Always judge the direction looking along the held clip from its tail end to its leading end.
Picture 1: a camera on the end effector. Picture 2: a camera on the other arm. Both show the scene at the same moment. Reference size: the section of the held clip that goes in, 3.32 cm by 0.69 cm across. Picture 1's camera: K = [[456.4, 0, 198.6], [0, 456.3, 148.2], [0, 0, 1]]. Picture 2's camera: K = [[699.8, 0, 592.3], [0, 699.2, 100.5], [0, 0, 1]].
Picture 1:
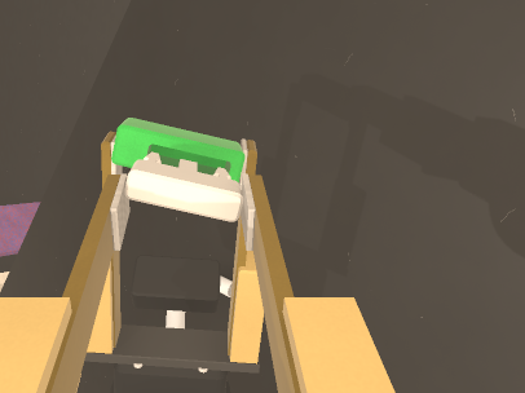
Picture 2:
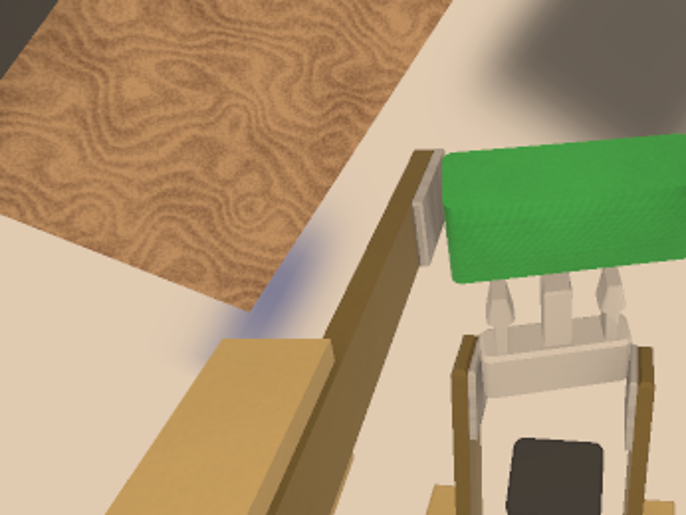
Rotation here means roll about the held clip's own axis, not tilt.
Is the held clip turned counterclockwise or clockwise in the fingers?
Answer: clockwise
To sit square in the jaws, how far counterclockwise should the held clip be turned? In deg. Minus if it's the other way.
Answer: 13
